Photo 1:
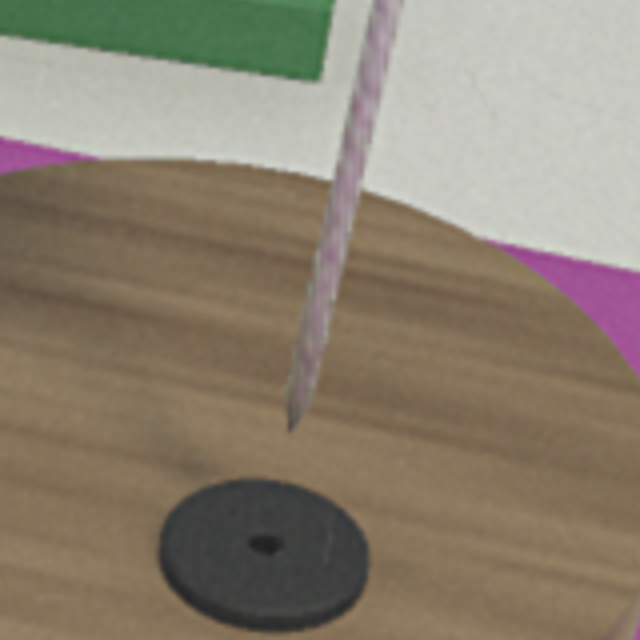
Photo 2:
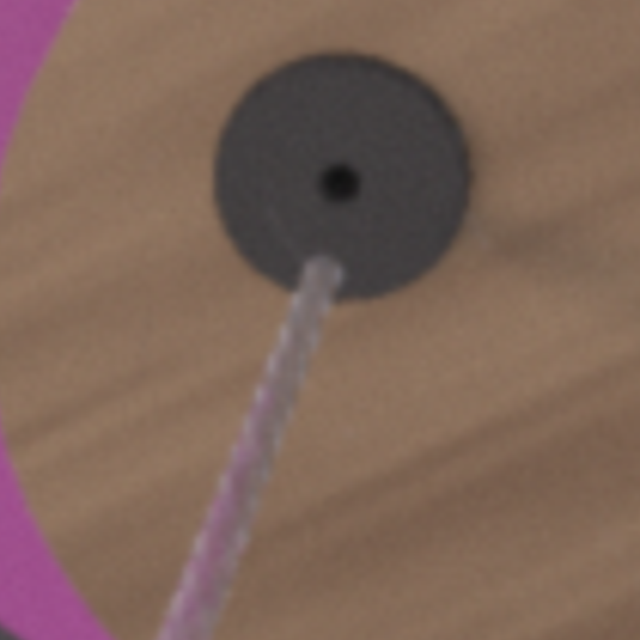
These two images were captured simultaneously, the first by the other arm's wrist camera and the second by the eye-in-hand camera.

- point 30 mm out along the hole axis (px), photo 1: (325, 179)
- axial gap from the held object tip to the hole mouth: 9.6 mm
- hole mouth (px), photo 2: (340, 185)
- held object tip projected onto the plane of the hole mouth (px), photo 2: (339, 196)
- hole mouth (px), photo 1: (266, 542)
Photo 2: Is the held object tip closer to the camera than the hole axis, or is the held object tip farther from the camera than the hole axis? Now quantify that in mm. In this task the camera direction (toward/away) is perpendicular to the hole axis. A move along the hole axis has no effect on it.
0.7 mm farther
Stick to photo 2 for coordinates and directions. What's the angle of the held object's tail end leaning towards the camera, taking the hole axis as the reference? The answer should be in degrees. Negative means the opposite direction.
1
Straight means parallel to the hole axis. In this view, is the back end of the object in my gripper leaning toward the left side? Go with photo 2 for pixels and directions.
Yes
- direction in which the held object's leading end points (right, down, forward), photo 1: [-0.11, 0.61, 0.79]
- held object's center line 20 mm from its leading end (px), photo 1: (344, 193)
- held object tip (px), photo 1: (290, 431)
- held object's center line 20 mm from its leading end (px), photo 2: (275, 397)
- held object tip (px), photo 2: (329, 255)
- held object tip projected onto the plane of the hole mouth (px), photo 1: (273, 538)
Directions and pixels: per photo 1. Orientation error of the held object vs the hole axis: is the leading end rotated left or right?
left
